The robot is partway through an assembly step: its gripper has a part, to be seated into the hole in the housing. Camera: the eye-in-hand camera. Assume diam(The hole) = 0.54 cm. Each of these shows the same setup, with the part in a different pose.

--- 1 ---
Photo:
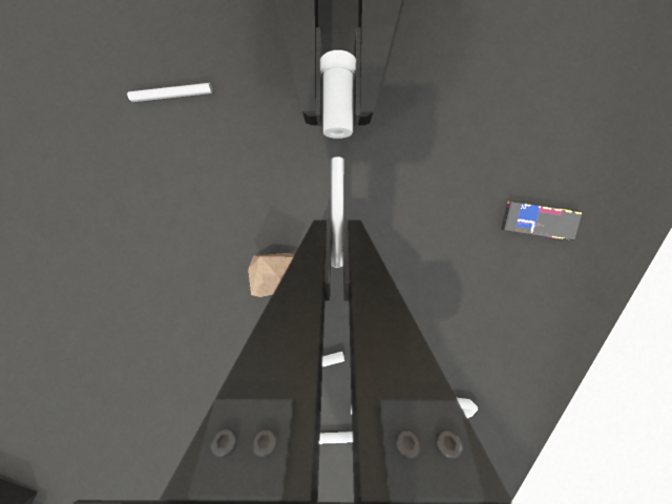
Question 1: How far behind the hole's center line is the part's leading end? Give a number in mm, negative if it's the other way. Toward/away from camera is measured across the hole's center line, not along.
0.0

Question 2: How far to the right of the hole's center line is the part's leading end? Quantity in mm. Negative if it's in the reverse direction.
0.0

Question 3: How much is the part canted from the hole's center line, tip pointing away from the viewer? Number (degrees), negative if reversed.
0

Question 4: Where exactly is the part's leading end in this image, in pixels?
(337, 158)

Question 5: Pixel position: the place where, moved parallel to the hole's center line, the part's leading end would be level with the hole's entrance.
(337, 133)

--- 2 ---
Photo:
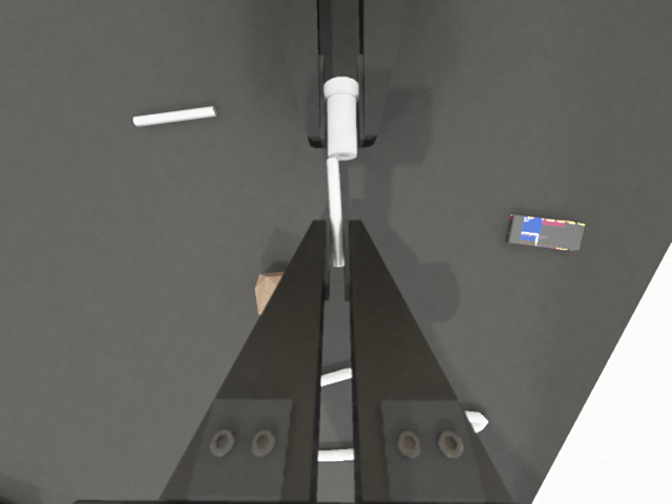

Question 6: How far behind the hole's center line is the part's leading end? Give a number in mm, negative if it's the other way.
0.2

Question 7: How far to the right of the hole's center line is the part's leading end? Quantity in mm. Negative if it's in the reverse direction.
-4.3

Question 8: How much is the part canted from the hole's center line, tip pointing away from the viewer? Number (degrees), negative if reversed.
2

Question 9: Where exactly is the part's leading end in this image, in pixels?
(332, 159)

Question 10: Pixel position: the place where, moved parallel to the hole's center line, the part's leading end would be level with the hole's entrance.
(332, 156)

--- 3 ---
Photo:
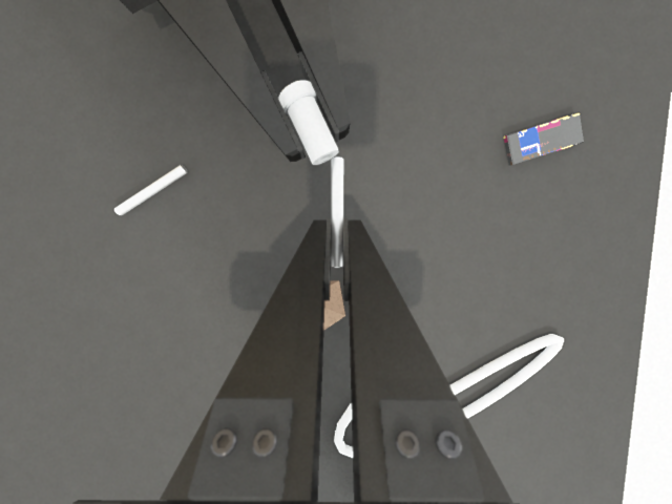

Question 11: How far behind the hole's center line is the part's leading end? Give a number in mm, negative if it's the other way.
2.3

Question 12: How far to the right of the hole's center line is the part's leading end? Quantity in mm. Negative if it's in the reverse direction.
4.3

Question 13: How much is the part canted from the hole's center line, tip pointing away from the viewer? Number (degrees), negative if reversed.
4

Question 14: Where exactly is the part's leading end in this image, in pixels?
(337, 158)

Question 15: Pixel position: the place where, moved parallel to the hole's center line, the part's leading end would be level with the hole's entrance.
(335, 154)

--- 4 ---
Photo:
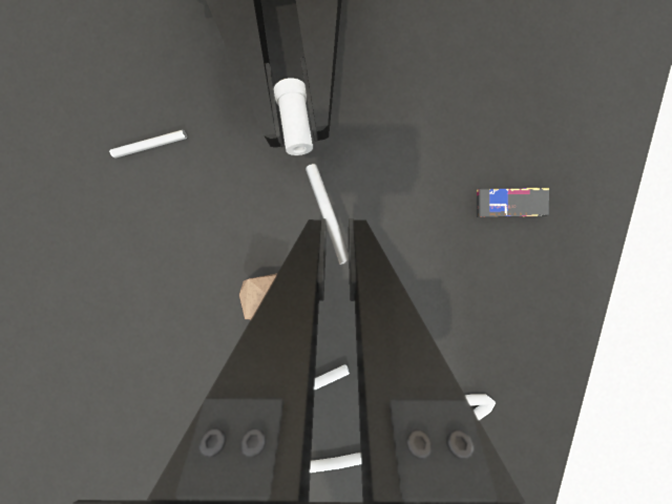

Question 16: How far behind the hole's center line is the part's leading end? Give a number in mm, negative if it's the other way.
-2.3

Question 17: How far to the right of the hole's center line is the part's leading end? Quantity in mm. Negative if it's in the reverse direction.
3.9

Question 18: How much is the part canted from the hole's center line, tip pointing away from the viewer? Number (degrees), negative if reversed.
8

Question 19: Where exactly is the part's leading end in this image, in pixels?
(311, 167)

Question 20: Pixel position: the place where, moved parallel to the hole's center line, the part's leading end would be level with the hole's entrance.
(307, 146)

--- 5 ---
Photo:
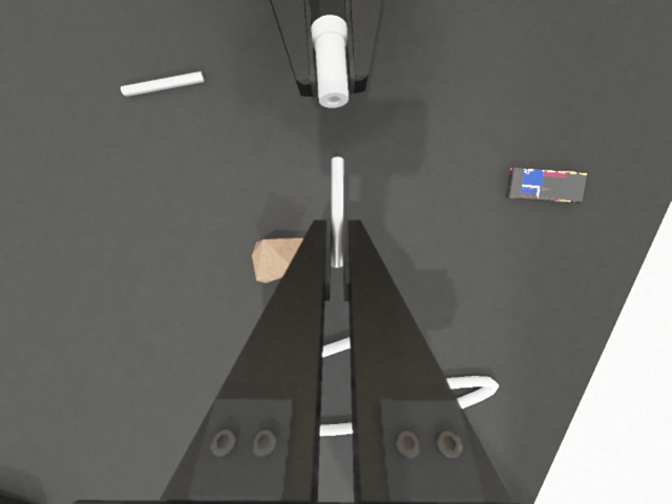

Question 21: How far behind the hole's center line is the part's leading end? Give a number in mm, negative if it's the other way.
1.4

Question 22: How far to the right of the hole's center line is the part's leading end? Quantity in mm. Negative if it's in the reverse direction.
-0.1

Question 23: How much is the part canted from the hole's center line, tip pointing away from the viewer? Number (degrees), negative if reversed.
-2

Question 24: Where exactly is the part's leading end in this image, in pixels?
(337, 158)

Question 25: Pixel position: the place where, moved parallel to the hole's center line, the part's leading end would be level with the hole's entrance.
(333, 102)

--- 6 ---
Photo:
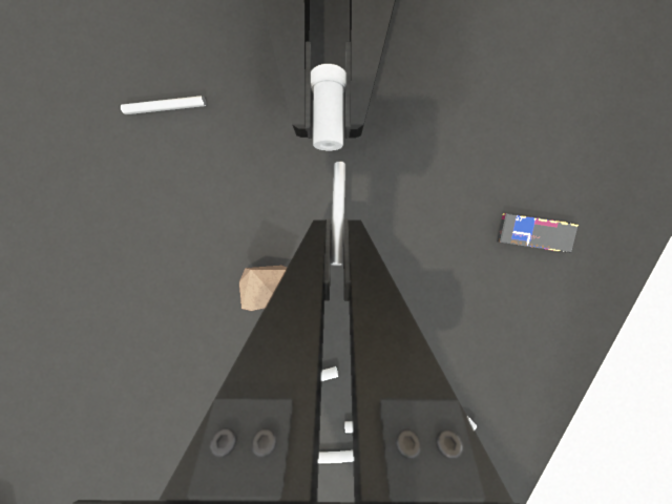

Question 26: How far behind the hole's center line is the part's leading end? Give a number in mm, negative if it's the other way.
9.1

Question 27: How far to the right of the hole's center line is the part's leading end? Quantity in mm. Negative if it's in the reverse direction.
5.2

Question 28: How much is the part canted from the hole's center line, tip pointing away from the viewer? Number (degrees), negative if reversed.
13

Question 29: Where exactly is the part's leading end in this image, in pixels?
(339, 164)

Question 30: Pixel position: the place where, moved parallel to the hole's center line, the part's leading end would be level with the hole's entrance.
(340, 152)

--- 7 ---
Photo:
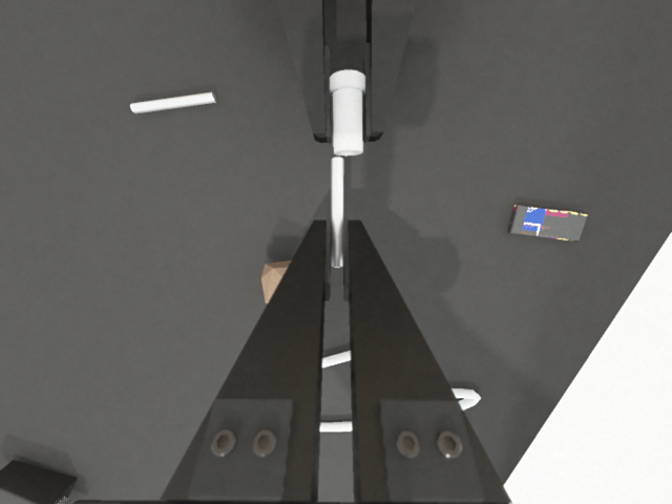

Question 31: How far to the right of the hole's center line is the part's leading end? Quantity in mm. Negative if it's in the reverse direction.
-4.5

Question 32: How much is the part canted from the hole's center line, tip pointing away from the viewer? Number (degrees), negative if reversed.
5

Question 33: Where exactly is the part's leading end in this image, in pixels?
(337, 158)

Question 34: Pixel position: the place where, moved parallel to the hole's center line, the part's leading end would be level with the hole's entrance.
(337, 153)

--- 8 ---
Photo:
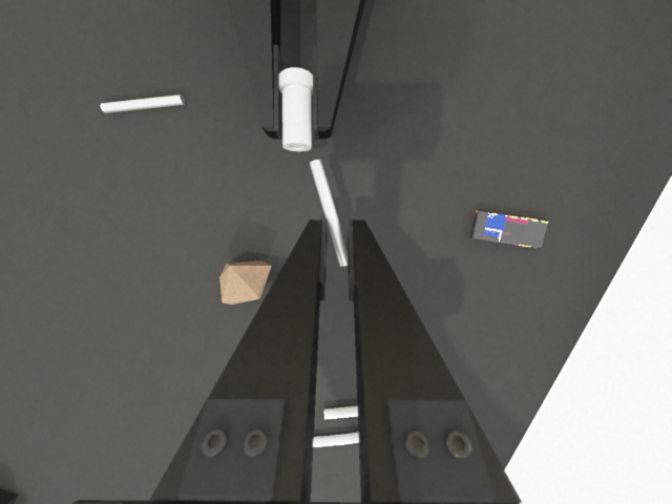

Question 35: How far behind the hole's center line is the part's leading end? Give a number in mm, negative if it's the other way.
-3.3

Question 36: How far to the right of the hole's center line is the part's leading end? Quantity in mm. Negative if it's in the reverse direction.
7.6

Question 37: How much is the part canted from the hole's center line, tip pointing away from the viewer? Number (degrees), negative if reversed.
2

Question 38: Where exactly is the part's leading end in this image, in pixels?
(315, 161)

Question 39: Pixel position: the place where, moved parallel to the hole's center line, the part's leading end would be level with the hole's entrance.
(315, 145)
